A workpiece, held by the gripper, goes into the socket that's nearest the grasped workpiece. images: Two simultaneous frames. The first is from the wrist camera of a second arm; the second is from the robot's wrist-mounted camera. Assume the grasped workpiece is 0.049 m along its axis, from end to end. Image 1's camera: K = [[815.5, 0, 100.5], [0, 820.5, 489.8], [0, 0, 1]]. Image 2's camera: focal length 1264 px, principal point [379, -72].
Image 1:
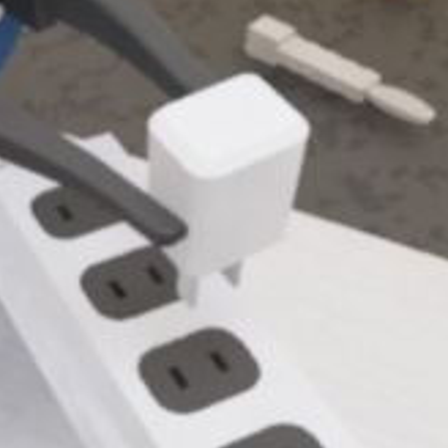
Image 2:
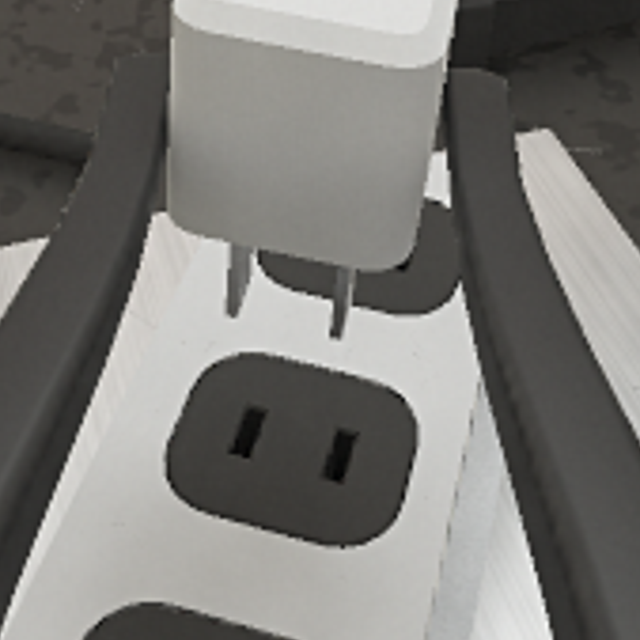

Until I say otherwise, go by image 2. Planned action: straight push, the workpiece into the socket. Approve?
Not yet. Tilt the workpiece's tail end 2 deg left, pivoting on its bottom. Roll it 4 deg clockwise, as seen from its tail end. Shift the workpiece 1.5 mm right and 1.3 mm away from the camera. Then guide it straight in.

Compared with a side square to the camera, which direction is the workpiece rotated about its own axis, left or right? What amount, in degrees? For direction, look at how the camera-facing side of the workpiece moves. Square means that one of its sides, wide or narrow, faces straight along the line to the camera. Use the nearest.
Left, 9 deg

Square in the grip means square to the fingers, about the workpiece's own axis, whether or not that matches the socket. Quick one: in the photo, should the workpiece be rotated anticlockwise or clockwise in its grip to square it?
It should be rotated anticlockwise in its grip.

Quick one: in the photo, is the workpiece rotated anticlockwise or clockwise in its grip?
It's rotated clockwise in its grip.

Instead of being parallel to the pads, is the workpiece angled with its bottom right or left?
Left
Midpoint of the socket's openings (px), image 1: [198, 369]
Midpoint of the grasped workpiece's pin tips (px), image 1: [208, 290]
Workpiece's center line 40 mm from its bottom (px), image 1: [224, 154]
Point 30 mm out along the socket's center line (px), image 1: [208, 288]
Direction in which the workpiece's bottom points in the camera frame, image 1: [0.03, 0.48, 0.87]
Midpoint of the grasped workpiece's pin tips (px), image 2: [288, 310]
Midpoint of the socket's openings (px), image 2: [293, 442]
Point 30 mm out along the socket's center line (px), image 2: [302, 286]
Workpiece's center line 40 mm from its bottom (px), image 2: [317, 41]
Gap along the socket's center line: 27.2 mm
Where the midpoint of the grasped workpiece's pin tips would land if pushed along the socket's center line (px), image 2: [281, 451]
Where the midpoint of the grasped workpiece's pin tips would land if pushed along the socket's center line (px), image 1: [199, 363]

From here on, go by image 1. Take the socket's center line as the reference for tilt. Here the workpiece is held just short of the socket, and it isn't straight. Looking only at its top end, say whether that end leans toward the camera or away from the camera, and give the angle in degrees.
Toward the camera, 3°
